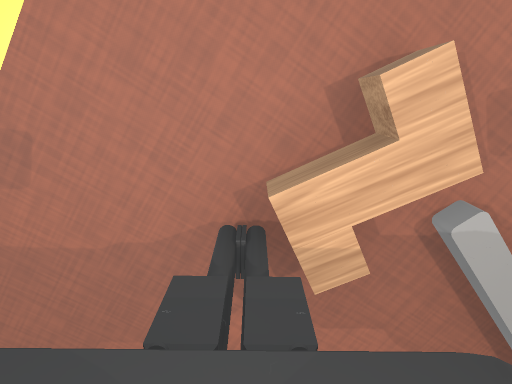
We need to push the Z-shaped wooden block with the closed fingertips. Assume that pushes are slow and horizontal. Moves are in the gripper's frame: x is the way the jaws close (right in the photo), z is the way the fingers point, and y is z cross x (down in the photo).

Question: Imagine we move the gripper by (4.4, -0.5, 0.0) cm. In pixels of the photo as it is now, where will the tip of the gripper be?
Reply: (325, 236)

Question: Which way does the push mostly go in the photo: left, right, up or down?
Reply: right

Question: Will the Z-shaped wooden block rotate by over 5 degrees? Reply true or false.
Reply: true
